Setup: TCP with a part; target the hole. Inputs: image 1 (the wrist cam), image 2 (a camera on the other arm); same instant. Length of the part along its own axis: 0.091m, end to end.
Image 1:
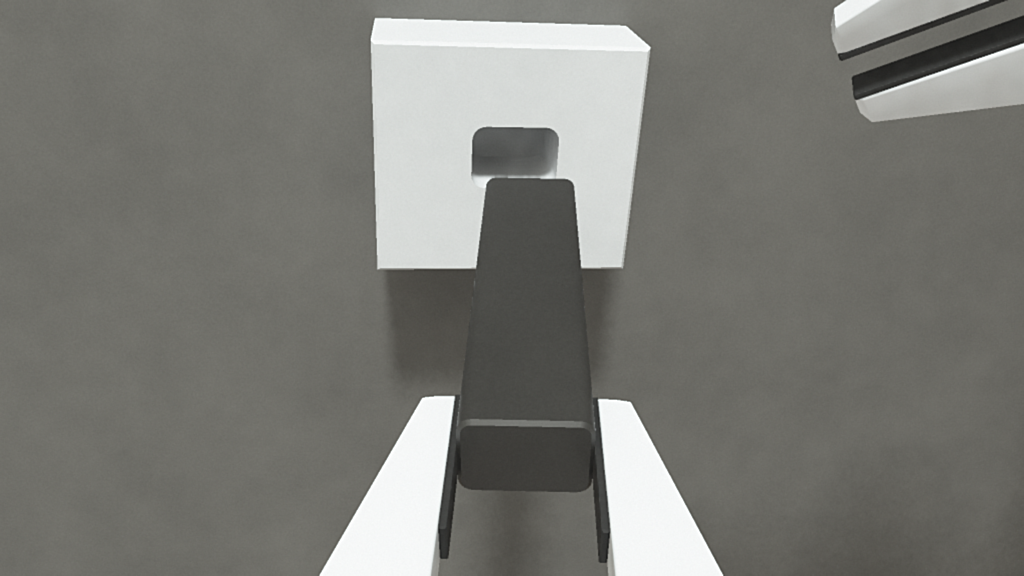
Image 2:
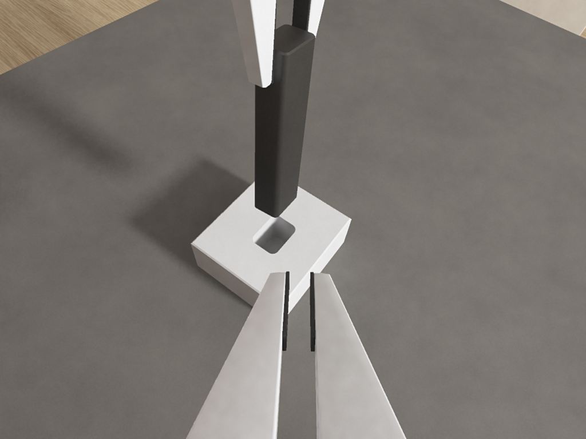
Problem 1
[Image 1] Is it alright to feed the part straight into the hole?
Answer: Not yet. Tilt the part's rear end 8 degrees right, pivoting on its leading end. Roll it 3 degrees clockwise, as seen from its rear end. Then guide it straight in.
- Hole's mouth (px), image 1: (514, 158)
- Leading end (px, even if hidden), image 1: (529, 205)
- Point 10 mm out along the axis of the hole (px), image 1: (518, 170)
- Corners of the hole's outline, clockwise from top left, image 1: (472, 126), (560, 127), (555, 188), (470, 187)
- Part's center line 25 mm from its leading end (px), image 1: (528, 254)
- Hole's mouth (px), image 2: (274, 234)
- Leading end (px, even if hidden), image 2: (276, 201)
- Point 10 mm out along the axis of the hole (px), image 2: (274, 225)
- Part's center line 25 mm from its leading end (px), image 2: (278, 167)
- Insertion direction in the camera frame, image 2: [-0.06, 0.54, 0.84]
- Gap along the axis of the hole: 36 mm
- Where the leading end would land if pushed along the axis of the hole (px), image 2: (274, 234)
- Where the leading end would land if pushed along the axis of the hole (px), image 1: (514, 157)
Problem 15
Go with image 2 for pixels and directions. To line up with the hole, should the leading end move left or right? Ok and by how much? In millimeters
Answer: 0 mm
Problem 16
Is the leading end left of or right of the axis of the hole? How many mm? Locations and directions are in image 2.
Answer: 0 mm
